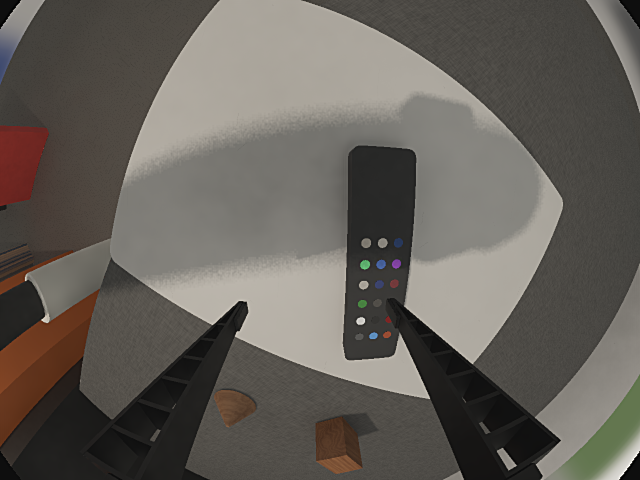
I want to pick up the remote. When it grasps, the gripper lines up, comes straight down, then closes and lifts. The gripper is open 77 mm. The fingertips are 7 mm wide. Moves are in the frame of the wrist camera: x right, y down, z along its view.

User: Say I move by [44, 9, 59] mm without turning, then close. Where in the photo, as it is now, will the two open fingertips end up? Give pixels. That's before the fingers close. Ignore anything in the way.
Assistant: [325, 298] and [416, 293]

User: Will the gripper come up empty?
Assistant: No.
